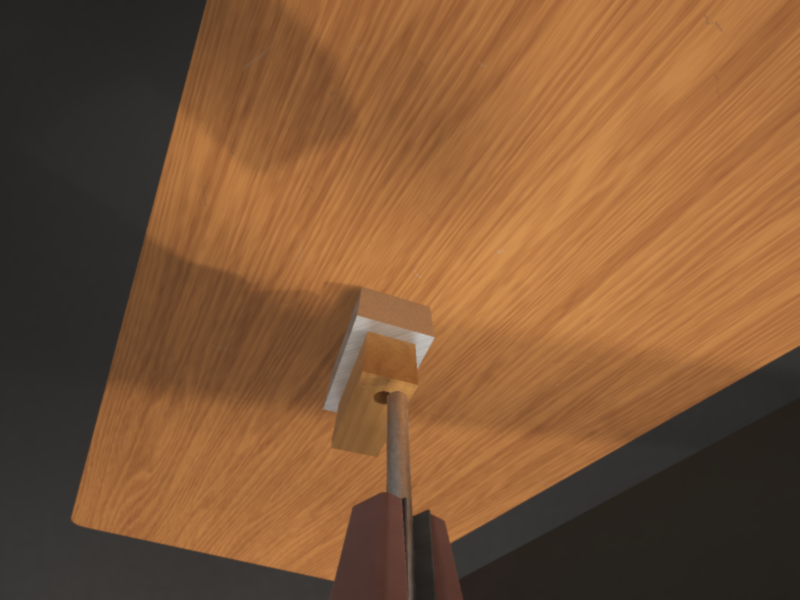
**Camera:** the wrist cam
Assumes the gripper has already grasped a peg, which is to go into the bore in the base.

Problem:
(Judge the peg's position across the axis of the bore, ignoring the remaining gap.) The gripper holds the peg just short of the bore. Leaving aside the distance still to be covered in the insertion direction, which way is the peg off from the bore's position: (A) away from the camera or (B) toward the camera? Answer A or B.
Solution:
B

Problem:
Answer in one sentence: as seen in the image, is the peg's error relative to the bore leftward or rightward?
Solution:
Its error is rightward.

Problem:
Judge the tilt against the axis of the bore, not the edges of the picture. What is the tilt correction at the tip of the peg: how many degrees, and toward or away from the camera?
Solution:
7° away from the camera

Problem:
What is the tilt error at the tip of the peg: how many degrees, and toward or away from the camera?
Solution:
7° toward the camera
